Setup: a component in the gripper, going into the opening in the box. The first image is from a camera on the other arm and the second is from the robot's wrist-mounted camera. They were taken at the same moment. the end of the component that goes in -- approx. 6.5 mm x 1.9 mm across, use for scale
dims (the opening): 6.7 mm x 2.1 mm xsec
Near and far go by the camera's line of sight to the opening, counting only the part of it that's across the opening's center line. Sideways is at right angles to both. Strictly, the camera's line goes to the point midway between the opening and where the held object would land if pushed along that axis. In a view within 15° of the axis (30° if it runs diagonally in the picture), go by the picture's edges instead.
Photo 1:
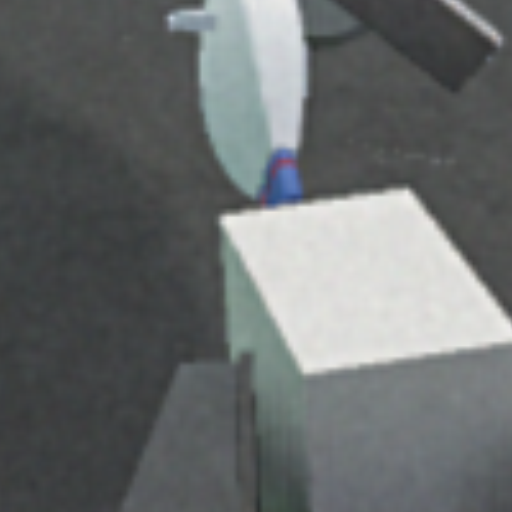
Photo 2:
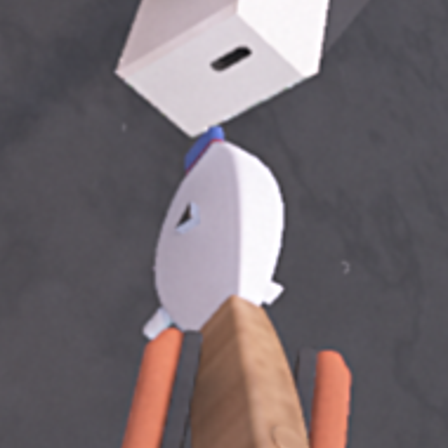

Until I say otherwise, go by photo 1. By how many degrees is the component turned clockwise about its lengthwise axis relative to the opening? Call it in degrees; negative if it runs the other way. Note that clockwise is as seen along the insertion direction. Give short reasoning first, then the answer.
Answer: Across its tip, its midline runs from (275, 219) to (296, 220)
Matched to the opening, that would run from (275, 220) to (297, 218)
So it's rolled about 13° counterclockwise
So: -13

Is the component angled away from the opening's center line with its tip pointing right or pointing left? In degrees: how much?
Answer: left, 14 deg

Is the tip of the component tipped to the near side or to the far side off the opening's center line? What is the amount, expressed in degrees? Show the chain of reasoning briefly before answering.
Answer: Tip at (286, 219)
20 mm back along its center line: (250, 64)
If it were straight, that would be at (236, 137)
The difference has a component of 63.1 px to the near side
At about 9.61 px/mm, that's 63.1 / 9.61 = 6.6 mm
Its back end leans asin(6.6 / 20) = 19° that way, so its tip points to the far side
So: far side, 19 deg

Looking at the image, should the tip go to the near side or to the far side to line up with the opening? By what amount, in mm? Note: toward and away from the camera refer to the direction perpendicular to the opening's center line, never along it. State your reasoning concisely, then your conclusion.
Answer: Photo 1: tip at (286, 219), opening at (330, 276)
Photo 2: tip at (203, 145), opening at (230, 58)
Let g be the gap along the axis, d the offset away from photo 1's camera, and s the offset to the right in photo 1
s ≈ -0.7 mm
In photo 1 it looks 6.2 mm out along the axis: 0.49 g - 0.87 d = 6.2
In photo 2 it looks 11.0 mm out along the axis: 0.7 g + 0.33 d - 0.64 s = 11.0
Solving: g = 14.6 mm, d = 1.1 mm
So: near side, 1.1 mm

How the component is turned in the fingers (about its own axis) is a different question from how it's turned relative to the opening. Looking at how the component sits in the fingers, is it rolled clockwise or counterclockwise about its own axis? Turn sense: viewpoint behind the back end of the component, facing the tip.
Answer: clockwise

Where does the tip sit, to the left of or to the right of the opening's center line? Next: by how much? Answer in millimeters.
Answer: left, 0.7 mm

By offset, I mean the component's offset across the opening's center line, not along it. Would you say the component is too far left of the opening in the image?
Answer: Yes
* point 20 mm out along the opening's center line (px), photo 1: (272, 182)
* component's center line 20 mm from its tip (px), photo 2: (216, 237)
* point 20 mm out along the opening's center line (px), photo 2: (202, 173)
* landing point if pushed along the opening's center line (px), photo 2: (223, 63)
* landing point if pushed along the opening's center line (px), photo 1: (329, 291)

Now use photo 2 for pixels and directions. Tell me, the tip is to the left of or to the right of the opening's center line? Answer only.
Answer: left

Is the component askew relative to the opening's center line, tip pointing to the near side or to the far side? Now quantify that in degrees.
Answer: far side, 21 deg

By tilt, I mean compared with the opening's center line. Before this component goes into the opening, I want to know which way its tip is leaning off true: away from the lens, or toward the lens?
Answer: Away from the lens
